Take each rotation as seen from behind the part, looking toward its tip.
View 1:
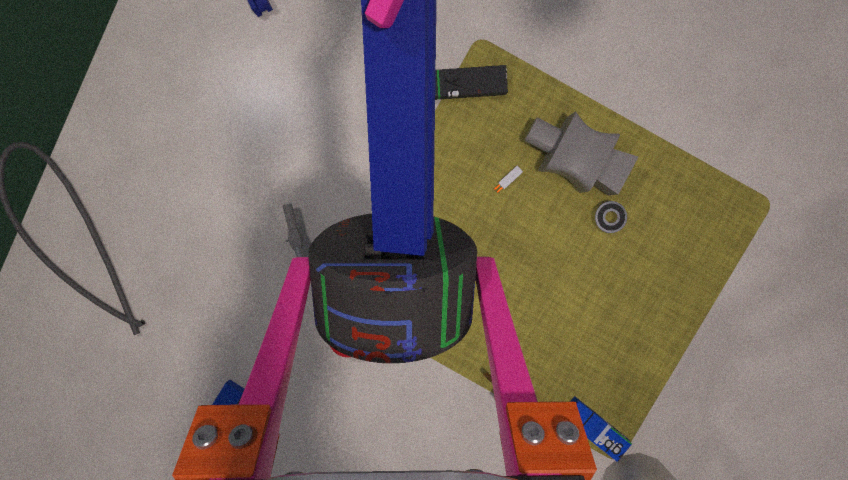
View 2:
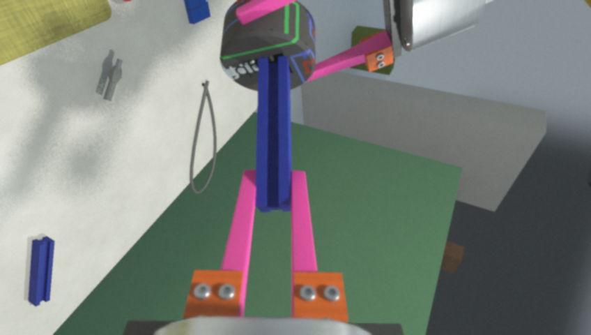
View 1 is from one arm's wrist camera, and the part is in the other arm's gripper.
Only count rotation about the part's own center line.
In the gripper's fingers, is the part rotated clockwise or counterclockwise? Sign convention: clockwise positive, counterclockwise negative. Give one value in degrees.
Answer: -7
